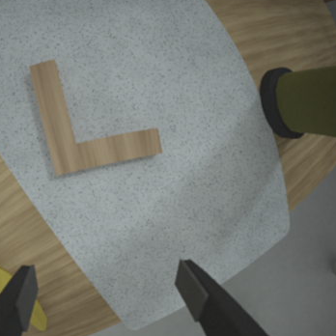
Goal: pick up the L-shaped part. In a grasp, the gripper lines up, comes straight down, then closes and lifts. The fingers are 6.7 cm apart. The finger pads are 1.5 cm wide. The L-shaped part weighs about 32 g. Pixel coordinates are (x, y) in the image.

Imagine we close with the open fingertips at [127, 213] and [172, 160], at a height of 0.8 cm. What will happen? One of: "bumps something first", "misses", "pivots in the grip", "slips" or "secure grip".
misses
